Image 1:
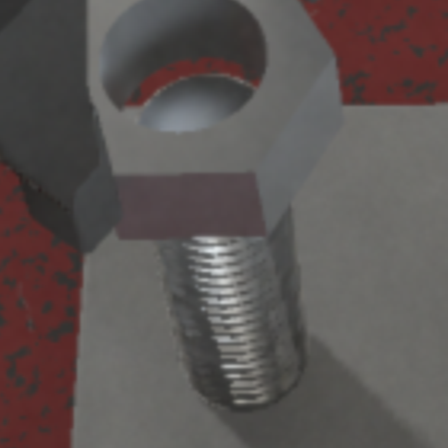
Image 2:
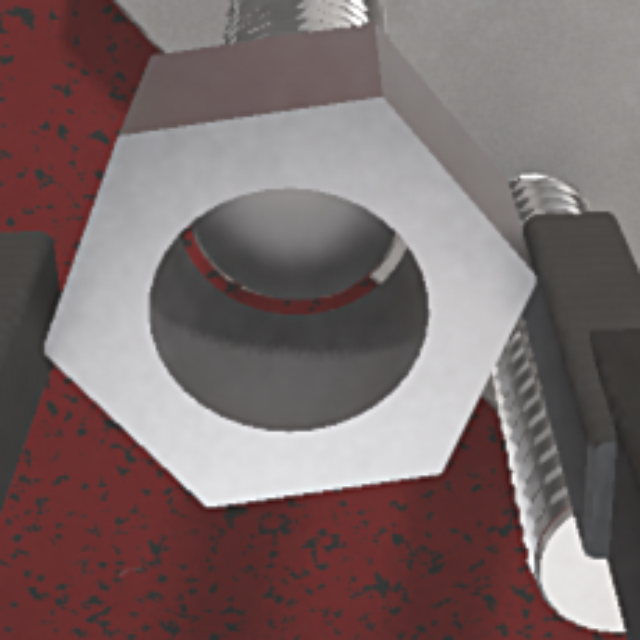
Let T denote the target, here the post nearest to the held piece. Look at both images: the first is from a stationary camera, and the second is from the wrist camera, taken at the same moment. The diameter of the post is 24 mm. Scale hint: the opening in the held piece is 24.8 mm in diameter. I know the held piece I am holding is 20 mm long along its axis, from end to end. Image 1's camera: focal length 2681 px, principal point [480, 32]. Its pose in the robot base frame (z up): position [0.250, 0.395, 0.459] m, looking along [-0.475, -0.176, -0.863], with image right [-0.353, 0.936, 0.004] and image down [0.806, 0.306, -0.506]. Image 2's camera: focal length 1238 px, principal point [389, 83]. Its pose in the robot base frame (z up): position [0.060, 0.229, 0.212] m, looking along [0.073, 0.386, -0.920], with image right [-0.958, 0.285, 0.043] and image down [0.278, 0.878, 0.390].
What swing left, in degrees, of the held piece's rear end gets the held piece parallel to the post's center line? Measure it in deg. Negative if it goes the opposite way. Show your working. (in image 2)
Leading end at [295, 211]
20 mm back along its center line: [289, 312]
If it were straight, that would be at [290, 320]
The difference has a component of 0.6 px left
At about 11.28 px/mm, that's 0.6 / 11.28 = 0.1 mm
Its rear end leans asin(0.1 / 20) = 0° that way
So: 0

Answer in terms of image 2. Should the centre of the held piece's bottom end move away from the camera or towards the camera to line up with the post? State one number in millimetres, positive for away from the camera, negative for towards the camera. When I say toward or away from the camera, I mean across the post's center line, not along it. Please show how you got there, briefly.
Image 2: leading end at [295, 211], post at [296, 211]
Image 1: leading end at [199, 127], post at [205, 136]
Let g be the gap along the axis, d the offset away from image 2's camera, and s the offset to the right in image 2
s ≈ -0.1 mm
In image 2 it looks -0.1 mm out along the axis: 0.48 g + 0.88 d = -0.1
In image 1 it looks 1.6 mm out along the axis: 0.48 g - 0.7 d + 0.52 s = 1.6
Solving: g = 1.8 mm, d = -1.1 mm
So: 1.1
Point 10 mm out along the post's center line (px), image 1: [200, 105]
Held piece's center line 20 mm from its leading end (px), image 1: [183, 59]
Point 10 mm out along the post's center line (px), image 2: [294, 261]
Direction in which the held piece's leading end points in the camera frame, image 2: [-0.04, -0.35, 0.93]
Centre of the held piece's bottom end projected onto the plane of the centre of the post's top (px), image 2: [296, 202]
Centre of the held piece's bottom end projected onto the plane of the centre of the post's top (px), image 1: [200, 132]

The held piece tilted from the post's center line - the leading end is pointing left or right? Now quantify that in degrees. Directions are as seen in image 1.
Right, 1°
